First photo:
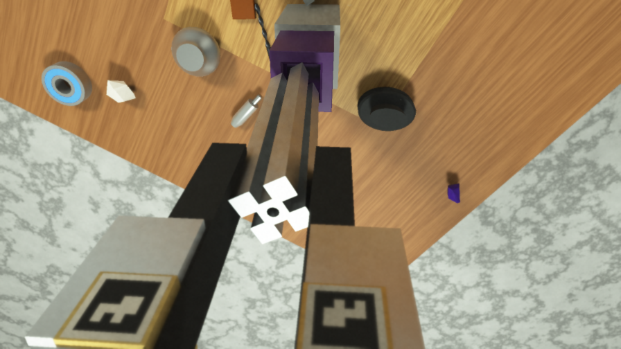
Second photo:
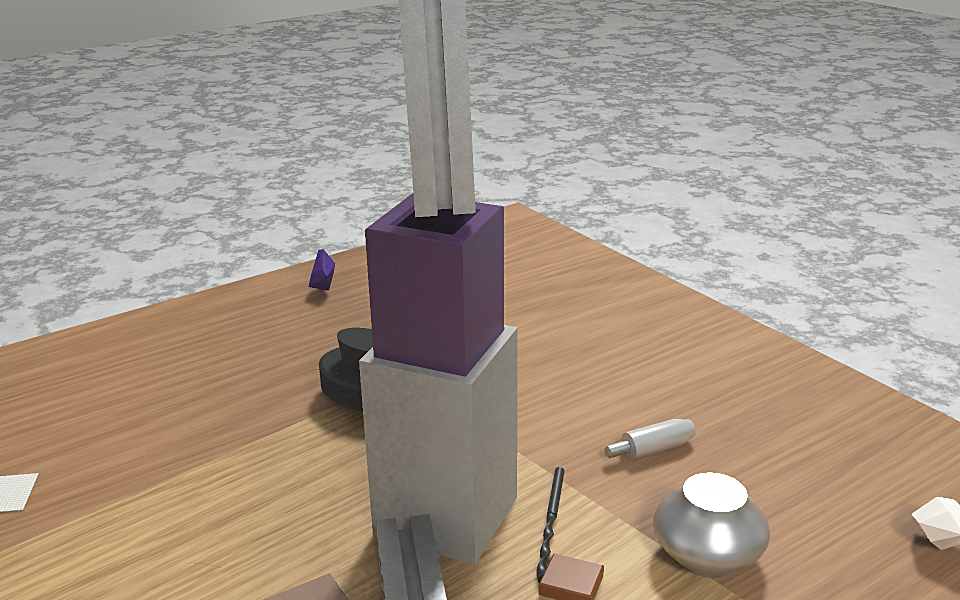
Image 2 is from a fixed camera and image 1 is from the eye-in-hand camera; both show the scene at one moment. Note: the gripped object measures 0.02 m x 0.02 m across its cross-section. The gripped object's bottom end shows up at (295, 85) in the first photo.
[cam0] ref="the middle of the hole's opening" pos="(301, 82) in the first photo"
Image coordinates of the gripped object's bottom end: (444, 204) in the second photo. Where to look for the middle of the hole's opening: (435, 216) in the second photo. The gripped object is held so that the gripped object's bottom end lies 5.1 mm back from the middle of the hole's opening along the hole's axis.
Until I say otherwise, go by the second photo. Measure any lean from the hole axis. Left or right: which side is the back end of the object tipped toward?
Left

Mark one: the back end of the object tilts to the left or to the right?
left

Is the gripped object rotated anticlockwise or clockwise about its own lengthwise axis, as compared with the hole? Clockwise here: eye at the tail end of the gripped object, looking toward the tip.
Anticlockwise

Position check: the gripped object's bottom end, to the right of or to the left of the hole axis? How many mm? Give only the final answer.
Right, 3.0 mm

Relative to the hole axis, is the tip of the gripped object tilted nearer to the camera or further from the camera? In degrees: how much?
Nearer, 1°

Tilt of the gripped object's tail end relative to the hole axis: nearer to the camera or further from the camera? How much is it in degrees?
Further, 1°

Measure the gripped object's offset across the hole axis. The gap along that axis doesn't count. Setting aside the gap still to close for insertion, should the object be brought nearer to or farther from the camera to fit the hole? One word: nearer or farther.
farther

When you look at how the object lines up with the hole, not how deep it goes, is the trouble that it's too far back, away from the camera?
No

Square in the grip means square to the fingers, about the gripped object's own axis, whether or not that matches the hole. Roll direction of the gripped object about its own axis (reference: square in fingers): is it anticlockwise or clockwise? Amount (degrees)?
Anticlockwise, 28°
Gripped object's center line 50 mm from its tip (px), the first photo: (288, 124)
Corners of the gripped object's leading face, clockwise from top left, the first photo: (270, 78), (302, 62), (318, 93), (288, 108)
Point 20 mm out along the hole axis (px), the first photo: (298, 95)
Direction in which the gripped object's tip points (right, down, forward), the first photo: [0.03, -0.55, 0.84]
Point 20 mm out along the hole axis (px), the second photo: (433, 161)
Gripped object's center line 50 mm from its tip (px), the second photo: (434, 56)
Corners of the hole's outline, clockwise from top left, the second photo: (393, 223), (421, 202), (476, 210), (451, 232)
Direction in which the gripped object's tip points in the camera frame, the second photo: [0.04, 0.89, 0.45]
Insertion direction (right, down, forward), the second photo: [0.01, 0.89, 0.46]
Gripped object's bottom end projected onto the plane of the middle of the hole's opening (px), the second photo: (444, 218)
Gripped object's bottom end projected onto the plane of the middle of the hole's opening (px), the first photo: (296, 82)
